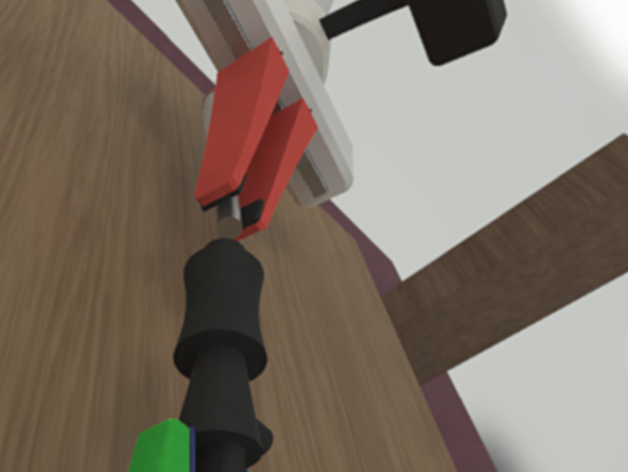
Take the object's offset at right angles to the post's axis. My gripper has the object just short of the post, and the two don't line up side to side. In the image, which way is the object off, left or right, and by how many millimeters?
Left, 2 mm

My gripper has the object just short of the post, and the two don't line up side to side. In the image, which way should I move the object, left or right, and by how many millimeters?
Right, 2 mm

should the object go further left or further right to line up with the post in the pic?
further right

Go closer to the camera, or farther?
Farther.

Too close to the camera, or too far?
Too close.

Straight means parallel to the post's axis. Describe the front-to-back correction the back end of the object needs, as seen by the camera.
Leaning toward the camera

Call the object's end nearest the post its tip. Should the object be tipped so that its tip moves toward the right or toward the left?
Its tip should move toward the left.

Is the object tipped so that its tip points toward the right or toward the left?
Its tip points toward the right.
